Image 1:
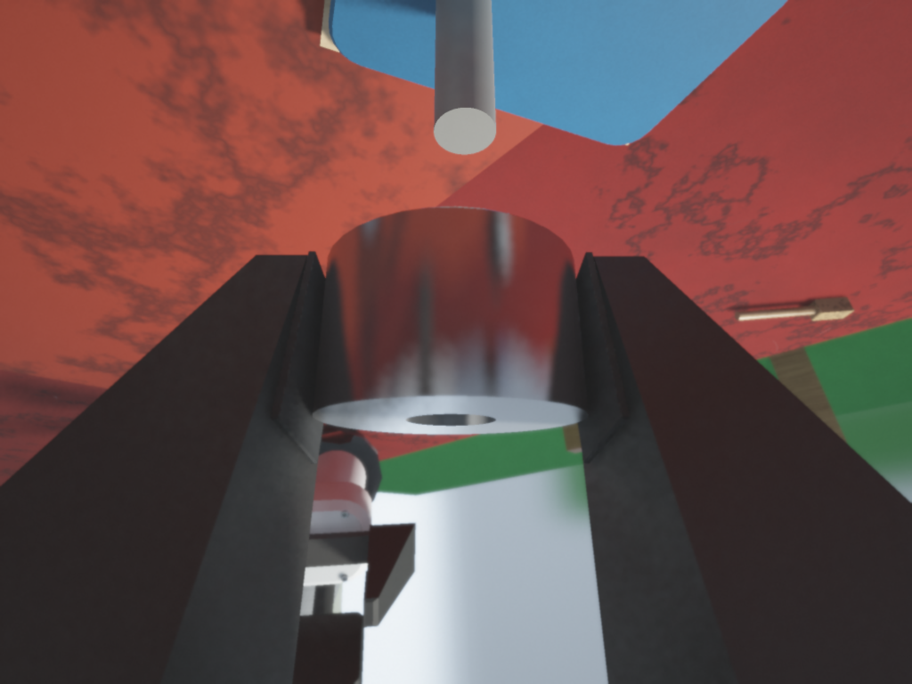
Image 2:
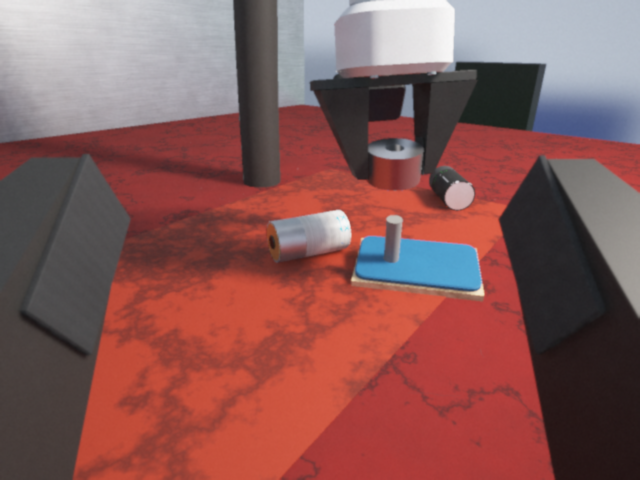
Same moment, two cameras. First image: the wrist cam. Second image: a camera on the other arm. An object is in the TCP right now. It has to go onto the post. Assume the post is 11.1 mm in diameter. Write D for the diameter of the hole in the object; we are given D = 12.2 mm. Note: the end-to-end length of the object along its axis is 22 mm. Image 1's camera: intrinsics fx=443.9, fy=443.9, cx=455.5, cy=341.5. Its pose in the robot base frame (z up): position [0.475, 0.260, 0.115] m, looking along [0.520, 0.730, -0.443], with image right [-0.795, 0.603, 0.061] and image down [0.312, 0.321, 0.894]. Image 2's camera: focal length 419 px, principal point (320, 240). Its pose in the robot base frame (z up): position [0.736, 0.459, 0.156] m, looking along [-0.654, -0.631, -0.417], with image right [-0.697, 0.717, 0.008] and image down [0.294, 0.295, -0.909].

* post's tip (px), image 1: (464, 132)
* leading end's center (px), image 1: (451, 276)
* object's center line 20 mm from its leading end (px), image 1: (450, 409)
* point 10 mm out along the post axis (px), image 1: (465, 179)
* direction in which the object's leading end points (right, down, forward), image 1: [0.00, -0.95, 0.30]
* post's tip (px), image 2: (394, 219)
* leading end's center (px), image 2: (392, 178)
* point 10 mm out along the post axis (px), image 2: (395, 206)
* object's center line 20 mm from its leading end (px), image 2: (394, 150)
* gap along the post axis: 29.9 mm
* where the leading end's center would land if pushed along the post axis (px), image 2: (389, 217)
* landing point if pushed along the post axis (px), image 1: (451, 116)

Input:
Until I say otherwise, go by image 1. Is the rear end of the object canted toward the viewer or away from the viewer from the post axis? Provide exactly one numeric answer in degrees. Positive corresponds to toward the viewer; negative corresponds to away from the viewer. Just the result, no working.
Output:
0.0

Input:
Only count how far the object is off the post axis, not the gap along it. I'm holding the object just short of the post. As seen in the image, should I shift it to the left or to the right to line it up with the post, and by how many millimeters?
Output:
To the right, 2.4 mm

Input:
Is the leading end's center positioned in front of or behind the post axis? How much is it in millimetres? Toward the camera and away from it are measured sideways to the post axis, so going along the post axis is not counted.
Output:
in front, 3.6 mm

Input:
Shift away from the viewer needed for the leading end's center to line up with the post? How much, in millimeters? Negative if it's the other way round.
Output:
3.6

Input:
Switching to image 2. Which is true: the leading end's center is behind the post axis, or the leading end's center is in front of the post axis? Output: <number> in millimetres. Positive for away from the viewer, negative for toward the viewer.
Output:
2.6

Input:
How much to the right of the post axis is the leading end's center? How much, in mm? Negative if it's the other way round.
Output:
-3.5

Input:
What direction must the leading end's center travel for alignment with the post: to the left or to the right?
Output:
right
